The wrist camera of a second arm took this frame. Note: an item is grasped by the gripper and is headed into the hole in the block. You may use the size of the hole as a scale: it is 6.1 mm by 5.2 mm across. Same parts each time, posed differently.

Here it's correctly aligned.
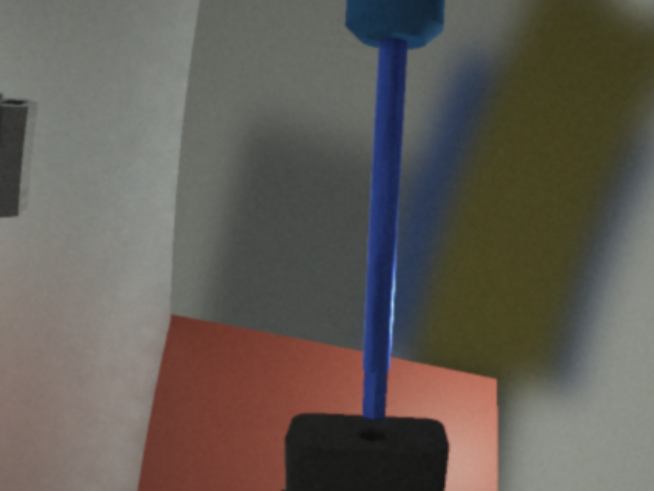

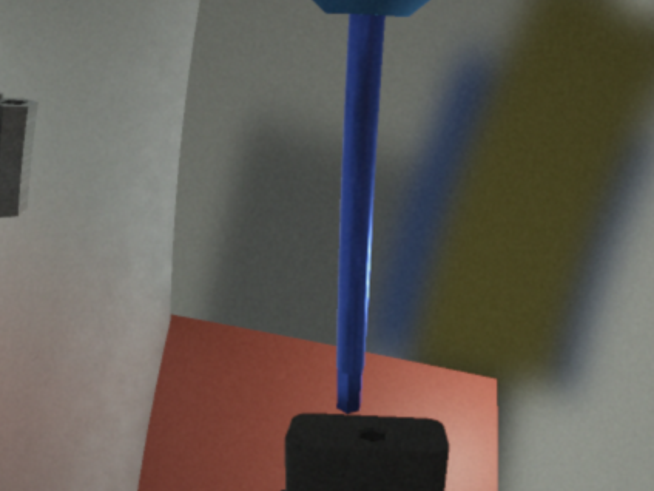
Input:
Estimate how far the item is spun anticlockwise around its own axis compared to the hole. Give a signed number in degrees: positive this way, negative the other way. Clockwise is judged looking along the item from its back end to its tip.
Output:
-5

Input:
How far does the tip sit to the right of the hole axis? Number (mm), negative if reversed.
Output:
-5

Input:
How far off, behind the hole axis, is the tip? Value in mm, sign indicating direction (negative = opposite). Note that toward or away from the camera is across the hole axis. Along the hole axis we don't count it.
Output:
0

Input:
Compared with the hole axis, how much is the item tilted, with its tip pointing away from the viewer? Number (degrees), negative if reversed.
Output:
18
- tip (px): (349, 407)
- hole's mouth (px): (372, 434)
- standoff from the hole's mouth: 6 mm

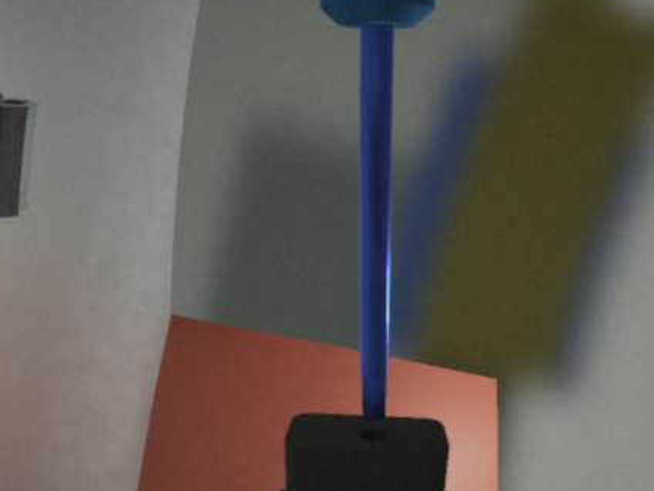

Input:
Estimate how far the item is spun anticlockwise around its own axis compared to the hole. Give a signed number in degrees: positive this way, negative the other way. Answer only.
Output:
3

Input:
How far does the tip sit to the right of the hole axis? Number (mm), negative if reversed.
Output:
0

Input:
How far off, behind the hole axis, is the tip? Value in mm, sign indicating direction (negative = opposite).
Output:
0

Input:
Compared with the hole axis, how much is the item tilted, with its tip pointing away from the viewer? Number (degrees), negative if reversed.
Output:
12
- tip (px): (373, 414)
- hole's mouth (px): (372, 434)
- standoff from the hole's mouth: 4 mm

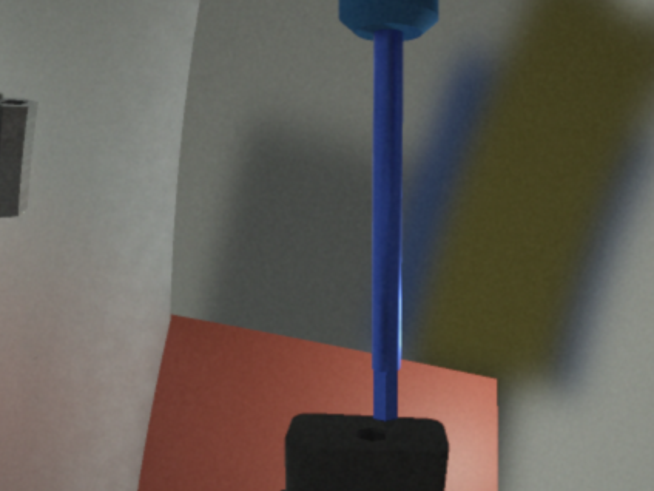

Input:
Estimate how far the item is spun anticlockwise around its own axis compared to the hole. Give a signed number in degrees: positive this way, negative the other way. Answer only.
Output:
0

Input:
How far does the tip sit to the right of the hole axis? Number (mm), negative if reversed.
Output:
2

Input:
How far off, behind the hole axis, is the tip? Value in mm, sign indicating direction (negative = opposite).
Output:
-3

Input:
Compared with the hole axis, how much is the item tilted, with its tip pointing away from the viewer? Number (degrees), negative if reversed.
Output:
-1
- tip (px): (385, 417)
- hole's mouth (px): (372, 434)
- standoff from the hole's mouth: 5 mm
